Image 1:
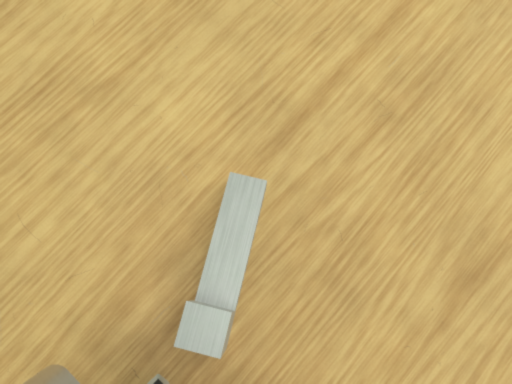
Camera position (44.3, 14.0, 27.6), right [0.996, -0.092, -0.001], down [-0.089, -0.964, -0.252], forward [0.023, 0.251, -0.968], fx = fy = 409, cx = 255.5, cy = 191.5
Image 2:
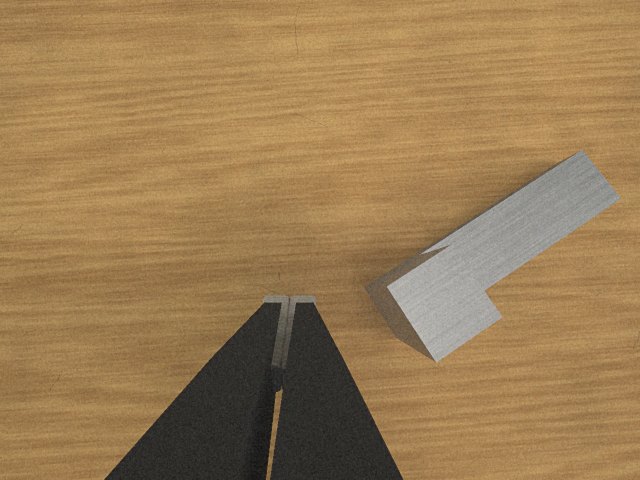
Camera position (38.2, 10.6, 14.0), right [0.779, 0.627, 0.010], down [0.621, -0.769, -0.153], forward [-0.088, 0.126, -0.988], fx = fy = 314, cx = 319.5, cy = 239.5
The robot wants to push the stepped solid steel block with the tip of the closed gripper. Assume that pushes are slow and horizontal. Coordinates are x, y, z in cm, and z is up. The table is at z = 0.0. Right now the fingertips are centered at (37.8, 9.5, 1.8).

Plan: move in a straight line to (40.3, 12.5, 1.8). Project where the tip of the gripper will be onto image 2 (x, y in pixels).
(391, 285)

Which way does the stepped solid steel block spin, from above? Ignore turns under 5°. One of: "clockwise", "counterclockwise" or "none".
none
